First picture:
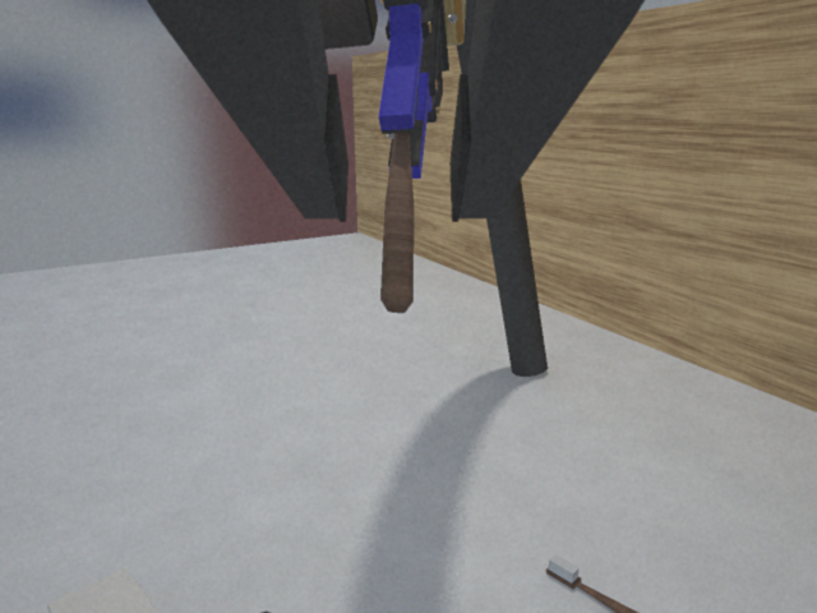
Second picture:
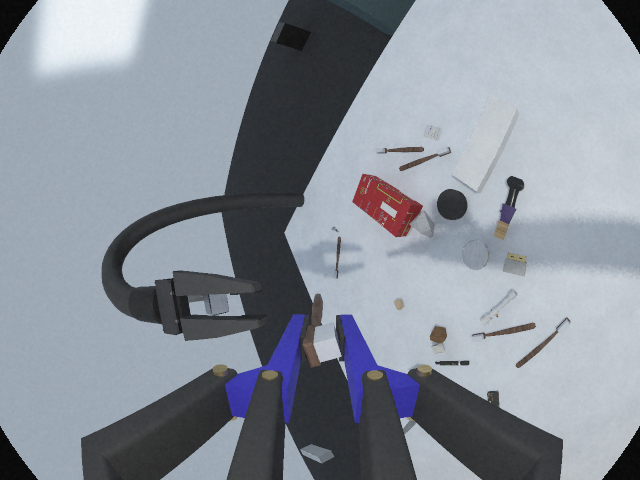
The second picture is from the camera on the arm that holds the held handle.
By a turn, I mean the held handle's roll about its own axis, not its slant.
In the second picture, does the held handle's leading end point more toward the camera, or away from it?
Away
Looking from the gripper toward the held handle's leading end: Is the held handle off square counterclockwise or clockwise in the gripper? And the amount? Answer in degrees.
Counterclockwise, 17°
